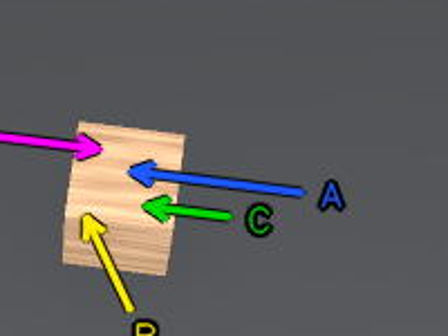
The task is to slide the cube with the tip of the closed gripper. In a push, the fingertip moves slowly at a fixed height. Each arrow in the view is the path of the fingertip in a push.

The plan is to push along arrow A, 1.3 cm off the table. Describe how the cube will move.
It slides, and turns counterclockwise by about 40° (seen from above).

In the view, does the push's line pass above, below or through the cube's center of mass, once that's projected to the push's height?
Above it

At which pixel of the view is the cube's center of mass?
[122, 199]

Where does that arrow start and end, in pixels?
From [300, 192] to [133, 171]
